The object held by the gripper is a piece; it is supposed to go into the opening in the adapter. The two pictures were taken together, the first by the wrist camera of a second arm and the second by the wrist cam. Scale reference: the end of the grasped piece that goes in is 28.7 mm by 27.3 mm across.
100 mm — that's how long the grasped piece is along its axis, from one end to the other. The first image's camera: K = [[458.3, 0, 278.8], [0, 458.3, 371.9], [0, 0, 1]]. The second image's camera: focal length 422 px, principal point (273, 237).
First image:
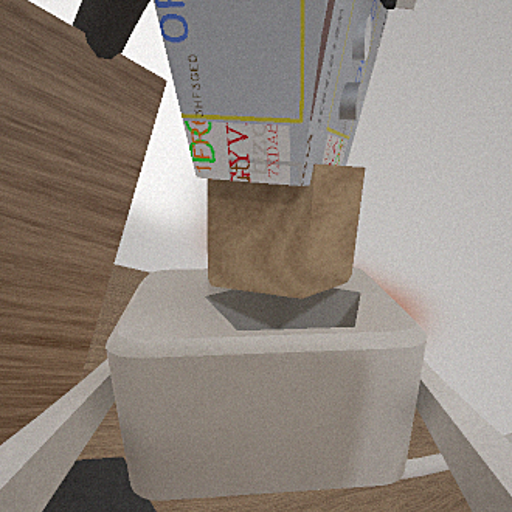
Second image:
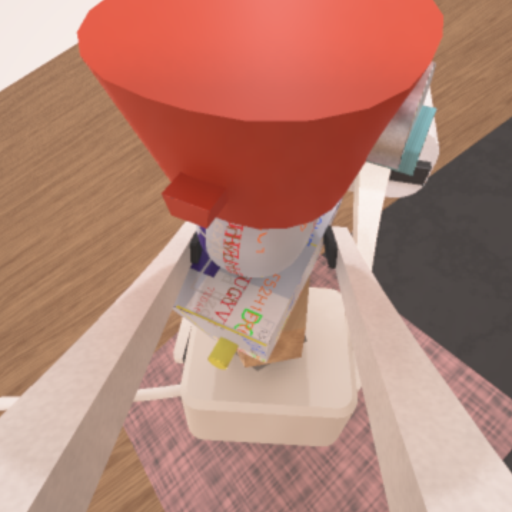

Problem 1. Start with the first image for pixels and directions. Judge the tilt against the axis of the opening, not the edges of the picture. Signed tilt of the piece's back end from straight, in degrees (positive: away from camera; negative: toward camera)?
+3°

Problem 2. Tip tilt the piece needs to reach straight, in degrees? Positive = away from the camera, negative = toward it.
+3°

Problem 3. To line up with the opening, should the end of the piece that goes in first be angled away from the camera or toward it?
away

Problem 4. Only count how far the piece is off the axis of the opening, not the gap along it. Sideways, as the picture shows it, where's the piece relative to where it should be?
Too far left

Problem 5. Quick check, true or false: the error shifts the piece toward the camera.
False

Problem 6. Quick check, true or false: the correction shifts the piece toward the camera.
True

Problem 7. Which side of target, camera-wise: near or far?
Far.

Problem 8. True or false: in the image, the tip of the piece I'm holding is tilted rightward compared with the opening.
False

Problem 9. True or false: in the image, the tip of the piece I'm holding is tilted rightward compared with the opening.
False

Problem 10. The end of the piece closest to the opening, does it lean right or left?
It leans left.
